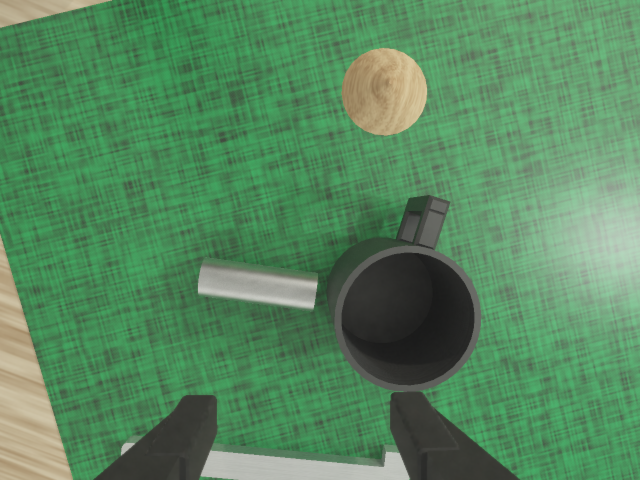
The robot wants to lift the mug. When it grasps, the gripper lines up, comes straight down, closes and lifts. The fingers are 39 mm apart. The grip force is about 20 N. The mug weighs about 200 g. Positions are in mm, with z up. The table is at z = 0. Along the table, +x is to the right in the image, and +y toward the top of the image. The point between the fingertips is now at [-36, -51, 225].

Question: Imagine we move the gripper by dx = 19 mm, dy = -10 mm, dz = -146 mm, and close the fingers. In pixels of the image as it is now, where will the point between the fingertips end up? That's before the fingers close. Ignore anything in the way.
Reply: [340, 319]

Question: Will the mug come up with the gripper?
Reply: Yes
